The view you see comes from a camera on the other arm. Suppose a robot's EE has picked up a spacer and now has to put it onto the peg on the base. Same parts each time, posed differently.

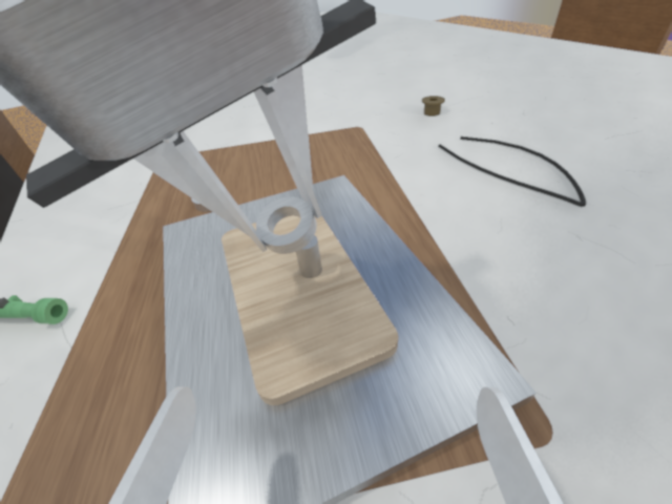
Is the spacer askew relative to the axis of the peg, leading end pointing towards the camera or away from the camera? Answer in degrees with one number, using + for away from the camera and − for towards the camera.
15

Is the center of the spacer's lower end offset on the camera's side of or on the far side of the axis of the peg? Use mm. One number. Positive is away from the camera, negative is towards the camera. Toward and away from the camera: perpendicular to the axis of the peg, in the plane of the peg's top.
-3

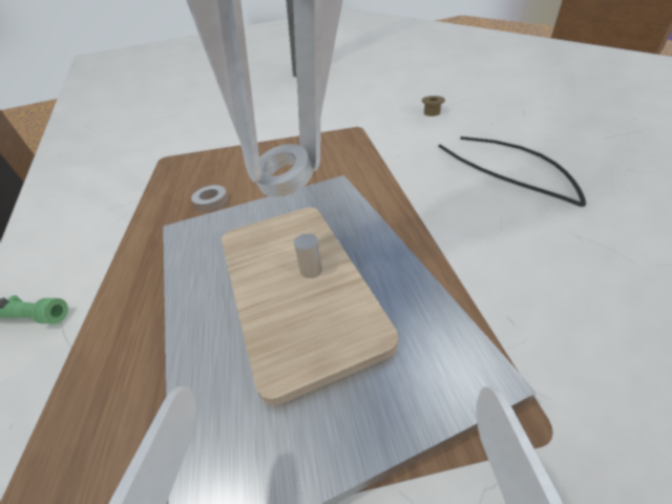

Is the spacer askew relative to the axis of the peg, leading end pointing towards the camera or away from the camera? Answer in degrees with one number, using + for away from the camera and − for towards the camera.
9

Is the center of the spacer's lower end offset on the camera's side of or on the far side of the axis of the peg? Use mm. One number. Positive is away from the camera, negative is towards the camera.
14

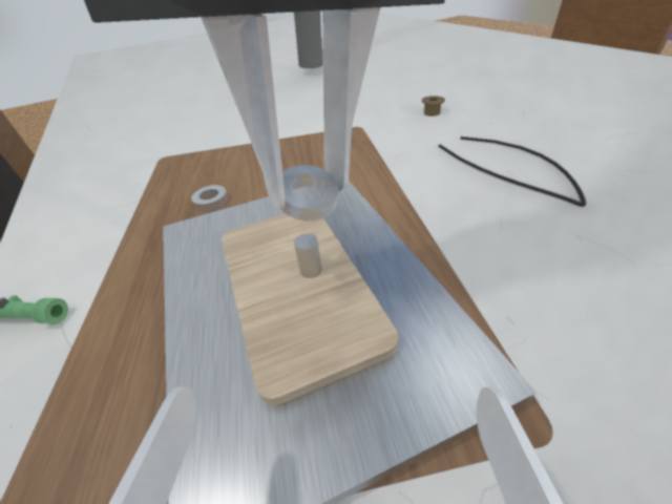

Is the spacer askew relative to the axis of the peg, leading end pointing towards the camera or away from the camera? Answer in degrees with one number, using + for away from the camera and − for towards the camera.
13

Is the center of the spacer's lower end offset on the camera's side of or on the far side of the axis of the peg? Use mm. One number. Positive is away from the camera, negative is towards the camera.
-3

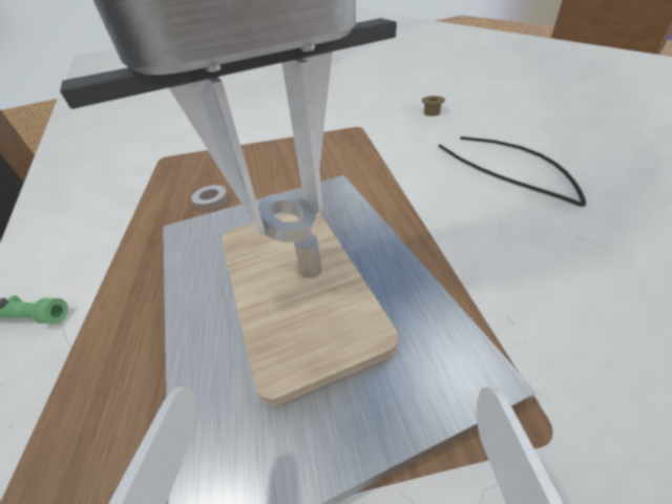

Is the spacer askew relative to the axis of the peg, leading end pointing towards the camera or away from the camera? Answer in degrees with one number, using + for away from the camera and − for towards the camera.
6

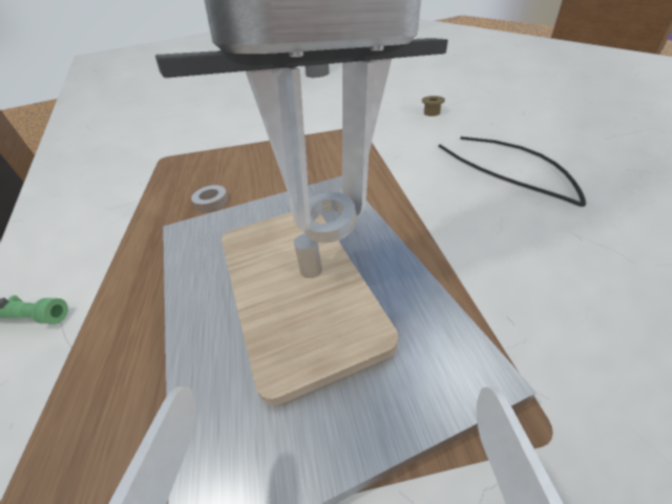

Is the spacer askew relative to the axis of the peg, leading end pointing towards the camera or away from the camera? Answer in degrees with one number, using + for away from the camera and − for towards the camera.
7

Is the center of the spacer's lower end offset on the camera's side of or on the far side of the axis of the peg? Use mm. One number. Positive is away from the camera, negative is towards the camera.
1
